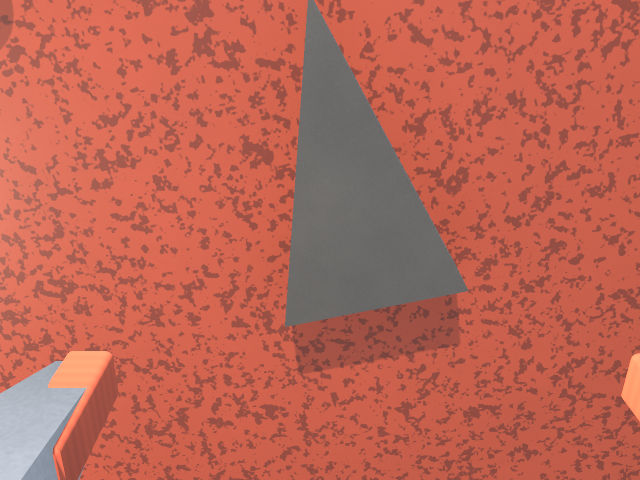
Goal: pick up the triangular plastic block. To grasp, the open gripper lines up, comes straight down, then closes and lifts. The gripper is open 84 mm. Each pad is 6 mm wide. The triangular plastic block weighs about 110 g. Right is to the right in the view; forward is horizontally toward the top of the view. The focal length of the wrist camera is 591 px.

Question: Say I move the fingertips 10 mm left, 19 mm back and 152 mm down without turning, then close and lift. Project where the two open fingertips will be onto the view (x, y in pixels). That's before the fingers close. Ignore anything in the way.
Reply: (211, 189) and (414, 190)

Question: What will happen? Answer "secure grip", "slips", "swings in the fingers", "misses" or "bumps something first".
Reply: bumps something first

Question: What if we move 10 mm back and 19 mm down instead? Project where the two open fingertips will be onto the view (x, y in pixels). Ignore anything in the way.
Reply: (153, 356) and (568, 358)

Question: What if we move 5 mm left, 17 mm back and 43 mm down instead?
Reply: (160, 323) and (506, 325)

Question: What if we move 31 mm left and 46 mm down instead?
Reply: (43, 256) and (401, 258)
